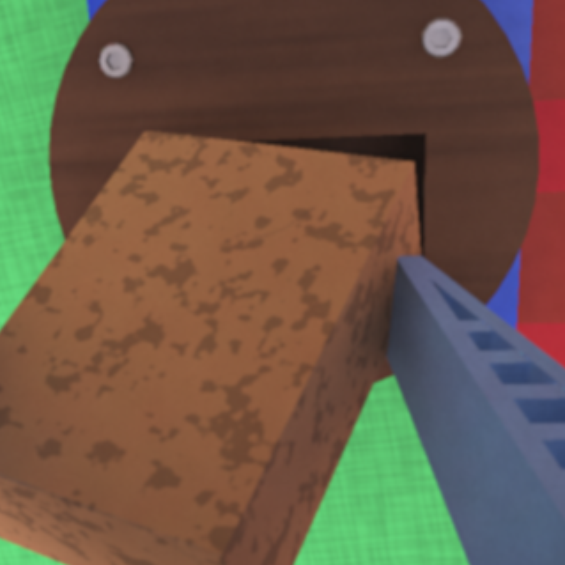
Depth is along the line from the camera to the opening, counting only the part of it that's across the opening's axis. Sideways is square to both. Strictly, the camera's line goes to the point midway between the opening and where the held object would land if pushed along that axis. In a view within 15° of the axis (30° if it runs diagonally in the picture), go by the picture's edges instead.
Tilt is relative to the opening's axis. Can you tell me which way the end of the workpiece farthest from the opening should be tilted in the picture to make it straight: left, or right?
Right
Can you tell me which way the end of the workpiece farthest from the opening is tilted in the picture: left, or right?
Left
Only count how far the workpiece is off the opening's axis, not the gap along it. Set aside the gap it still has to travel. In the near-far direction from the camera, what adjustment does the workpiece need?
Move it farther from the camera.
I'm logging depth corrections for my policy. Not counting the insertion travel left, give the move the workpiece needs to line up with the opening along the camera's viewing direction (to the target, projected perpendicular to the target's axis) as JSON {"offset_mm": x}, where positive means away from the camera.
{"offset_mm": 5.1}
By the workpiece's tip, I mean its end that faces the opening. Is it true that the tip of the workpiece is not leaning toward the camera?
No
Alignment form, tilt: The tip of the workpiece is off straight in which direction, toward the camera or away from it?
The tip is off straight by 33° toward the camera.
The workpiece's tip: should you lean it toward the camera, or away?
away
